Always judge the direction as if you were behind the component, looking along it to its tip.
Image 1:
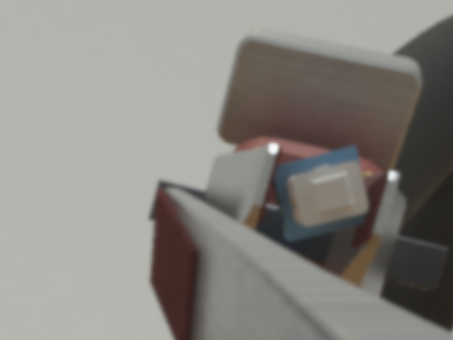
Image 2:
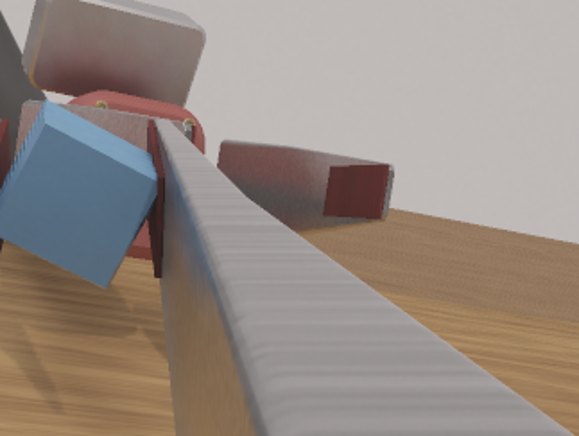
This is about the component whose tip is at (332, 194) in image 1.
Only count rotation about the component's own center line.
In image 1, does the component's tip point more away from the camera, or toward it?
toward
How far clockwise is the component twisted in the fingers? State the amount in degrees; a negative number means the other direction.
28
